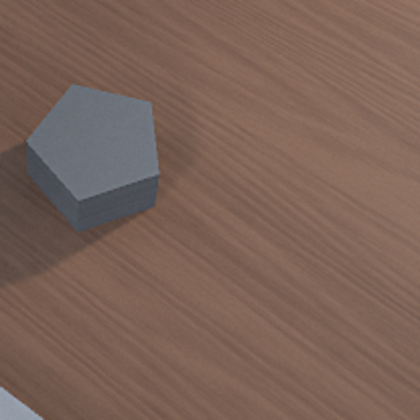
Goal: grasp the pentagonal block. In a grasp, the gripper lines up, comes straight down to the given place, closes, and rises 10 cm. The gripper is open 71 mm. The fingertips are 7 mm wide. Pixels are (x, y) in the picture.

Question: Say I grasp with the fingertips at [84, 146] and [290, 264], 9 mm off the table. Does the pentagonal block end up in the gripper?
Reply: No
